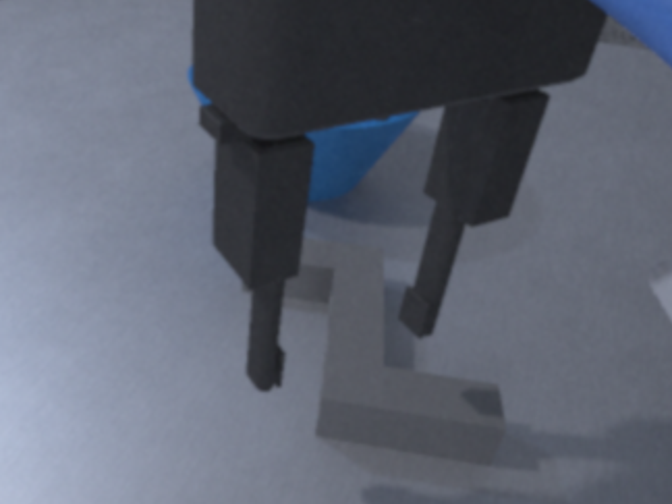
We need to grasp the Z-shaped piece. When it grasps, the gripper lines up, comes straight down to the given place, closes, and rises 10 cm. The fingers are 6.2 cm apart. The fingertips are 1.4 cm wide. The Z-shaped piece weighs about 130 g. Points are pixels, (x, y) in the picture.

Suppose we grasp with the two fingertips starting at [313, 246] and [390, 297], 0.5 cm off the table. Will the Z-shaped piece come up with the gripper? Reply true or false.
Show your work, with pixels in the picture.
Way in: clear.
The fingers overlap it by 2.0 cm from their tips.
They meet a corner or a slope.
That's too steep for friction to hold.
Answer: false
